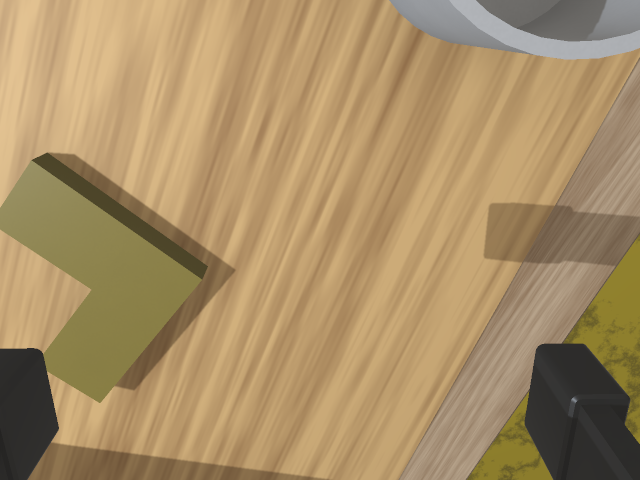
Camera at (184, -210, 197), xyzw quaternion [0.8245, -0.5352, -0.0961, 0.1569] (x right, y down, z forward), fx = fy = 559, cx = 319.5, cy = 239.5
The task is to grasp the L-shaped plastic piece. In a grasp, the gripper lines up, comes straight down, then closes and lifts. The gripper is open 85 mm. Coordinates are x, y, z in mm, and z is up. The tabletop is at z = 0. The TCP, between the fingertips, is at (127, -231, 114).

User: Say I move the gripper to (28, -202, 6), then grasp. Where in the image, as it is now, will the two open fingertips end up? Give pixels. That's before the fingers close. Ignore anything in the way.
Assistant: (37, 390) and (246, 388)

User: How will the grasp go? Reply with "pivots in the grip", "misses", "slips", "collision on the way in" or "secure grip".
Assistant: slips

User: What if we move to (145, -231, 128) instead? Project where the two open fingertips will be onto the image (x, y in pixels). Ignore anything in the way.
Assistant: (39, 356) and (632, 351)
